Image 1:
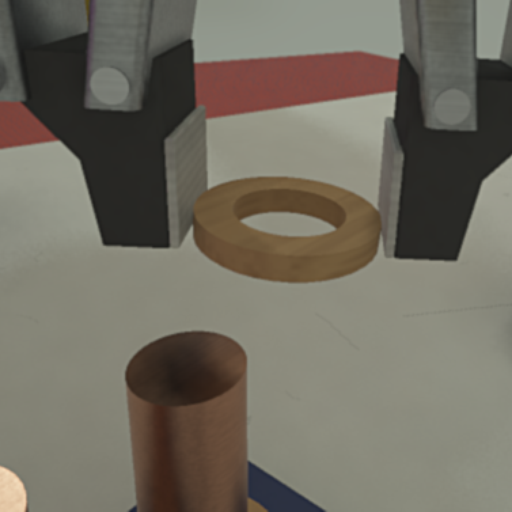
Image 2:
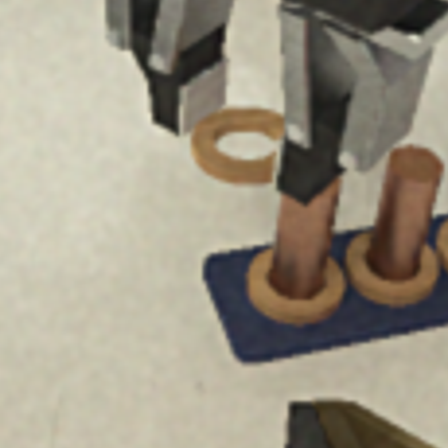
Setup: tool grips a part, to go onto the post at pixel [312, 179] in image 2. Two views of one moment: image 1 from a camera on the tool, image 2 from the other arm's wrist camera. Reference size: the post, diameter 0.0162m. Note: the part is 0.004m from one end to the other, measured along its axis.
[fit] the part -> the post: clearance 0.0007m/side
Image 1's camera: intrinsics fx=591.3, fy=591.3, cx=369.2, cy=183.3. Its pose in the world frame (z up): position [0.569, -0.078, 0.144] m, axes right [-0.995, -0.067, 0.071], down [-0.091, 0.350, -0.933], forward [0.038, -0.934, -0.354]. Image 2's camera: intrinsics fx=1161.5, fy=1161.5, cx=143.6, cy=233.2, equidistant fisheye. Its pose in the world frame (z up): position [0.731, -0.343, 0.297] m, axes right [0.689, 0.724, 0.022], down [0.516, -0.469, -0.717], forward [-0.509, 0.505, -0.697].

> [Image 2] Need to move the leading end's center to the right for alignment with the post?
Yes

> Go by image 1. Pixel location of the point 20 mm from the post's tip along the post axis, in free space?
(181, 235)

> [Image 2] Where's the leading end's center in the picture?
(246, 151)

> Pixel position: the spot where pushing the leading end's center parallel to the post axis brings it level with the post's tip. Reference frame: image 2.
(242, 188)

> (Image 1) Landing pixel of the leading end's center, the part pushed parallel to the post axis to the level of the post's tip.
(286, 305)

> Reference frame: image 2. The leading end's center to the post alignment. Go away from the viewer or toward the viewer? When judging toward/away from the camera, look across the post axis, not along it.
Away

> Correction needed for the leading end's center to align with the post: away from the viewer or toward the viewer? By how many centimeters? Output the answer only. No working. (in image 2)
0.75 cm away

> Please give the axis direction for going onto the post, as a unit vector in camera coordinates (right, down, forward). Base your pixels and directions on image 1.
[-0.07, 0.93, 0.35]

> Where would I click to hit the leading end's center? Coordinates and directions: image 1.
(287, 235)

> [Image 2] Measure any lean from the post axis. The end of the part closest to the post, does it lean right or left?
It leans right.

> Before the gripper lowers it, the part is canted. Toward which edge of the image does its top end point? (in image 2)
Left

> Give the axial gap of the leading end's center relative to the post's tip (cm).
1.28

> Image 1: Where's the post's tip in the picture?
(187, 365)

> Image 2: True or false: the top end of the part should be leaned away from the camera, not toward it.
False

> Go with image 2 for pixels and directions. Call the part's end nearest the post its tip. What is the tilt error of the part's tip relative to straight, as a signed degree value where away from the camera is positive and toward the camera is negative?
-2°

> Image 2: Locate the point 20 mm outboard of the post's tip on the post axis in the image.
(321, 122)

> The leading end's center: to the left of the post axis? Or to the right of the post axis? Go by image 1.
Right
